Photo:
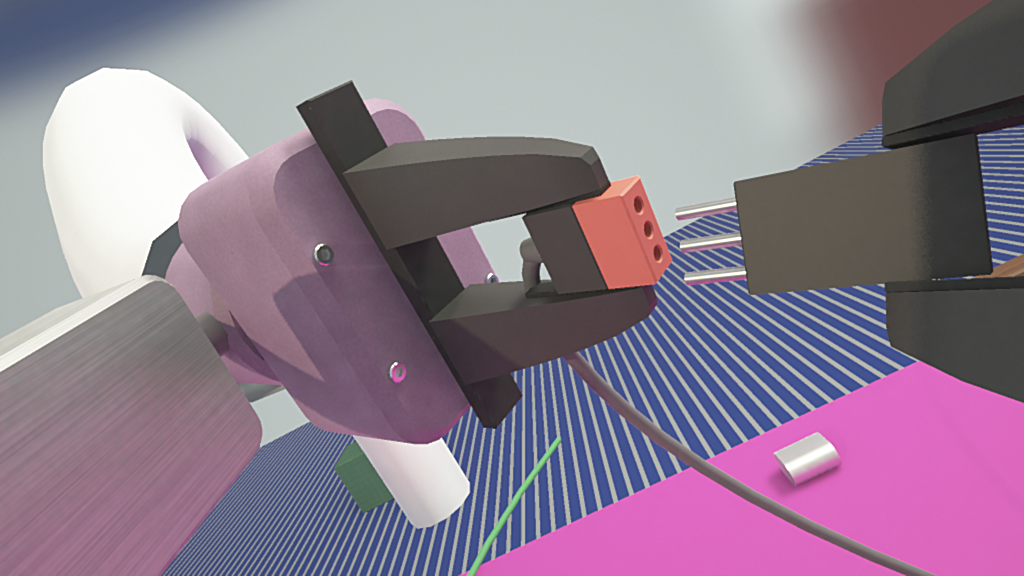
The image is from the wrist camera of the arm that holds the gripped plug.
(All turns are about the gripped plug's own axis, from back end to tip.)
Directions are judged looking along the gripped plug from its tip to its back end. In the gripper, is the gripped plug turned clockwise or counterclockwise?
clockwise
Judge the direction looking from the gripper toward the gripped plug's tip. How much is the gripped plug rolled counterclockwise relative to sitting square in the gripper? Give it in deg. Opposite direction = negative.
10
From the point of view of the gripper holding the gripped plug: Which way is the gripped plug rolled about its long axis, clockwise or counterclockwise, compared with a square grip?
counterclockwise
